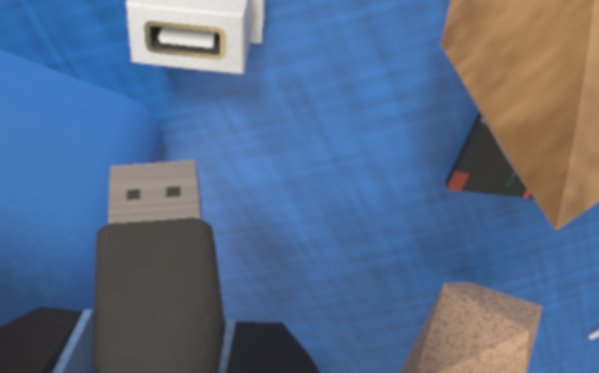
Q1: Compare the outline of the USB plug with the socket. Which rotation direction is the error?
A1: Counterclockwise
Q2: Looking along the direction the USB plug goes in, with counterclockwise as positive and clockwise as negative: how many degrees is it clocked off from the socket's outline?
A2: 3.5°
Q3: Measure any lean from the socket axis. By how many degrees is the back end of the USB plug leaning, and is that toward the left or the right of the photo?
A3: 13.7°, toward the right.
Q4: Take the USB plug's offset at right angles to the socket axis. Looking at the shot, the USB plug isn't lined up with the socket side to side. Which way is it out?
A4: Right
